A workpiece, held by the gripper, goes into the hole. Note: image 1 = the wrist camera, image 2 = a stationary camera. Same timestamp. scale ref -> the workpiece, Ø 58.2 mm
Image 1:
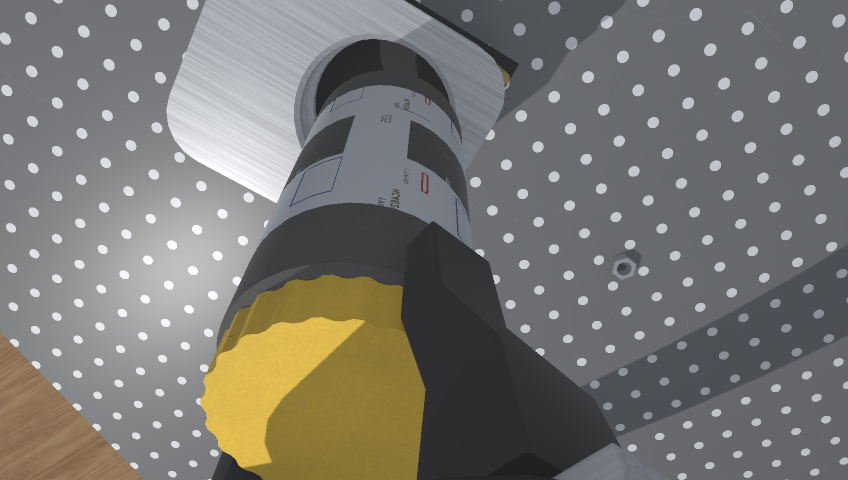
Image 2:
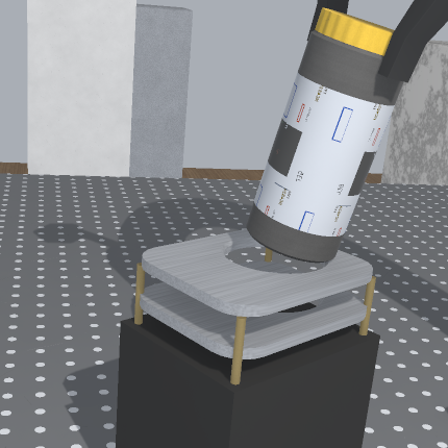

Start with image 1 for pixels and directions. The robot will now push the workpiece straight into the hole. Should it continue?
No. Swing the workpiece's back end 13° up in the image, pivoting on its leading end. Shift the workpiece 6 mm left and 7 mm up in the image. Then guide it straight in.
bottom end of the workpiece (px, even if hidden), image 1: (388, 141)
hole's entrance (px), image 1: (374, 120)
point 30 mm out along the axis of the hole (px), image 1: (364, 134)
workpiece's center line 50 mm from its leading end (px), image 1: (378, 205)
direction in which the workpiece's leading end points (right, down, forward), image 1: [0.02, -0.56, 0.83]
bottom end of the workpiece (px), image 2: (290, 241)
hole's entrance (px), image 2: (274, 253)
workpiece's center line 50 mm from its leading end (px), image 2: (317, 166)
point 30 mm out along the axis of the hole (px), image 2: (280, 206)
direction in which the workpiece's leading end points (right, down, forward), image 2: [-0.29, 0.88, 0.36]
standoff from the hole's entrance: 7 mm
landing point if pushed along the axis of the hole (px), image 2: (288, 252)
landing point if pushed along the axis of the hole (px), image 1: (390, 138)

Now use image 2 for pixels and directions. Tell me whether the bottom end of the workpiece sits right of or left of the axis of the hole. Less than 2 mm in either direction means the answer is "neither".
right
